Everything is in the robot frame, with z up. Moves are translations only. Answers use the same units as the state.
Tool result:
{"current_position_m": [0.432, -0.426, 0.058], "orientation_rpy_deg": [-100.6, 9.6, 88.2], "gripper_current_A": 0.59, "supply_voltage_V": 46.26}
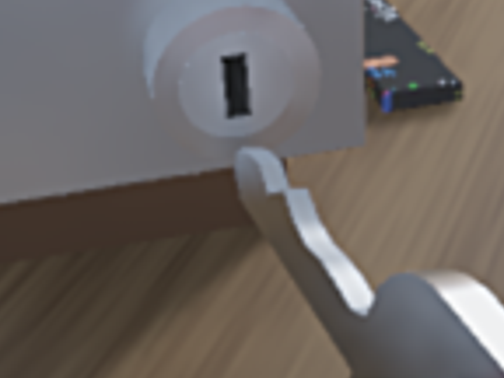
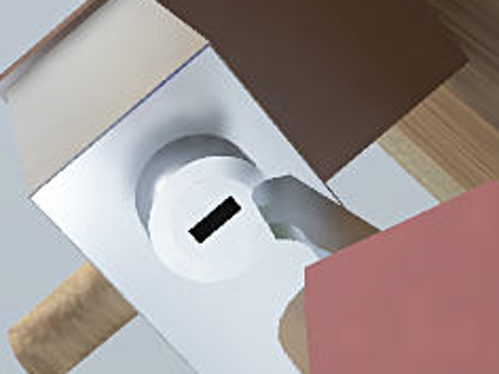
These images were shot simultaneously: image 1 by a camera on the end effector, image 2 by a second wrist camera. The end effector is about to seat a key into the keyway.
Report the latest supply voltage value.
46.26 V
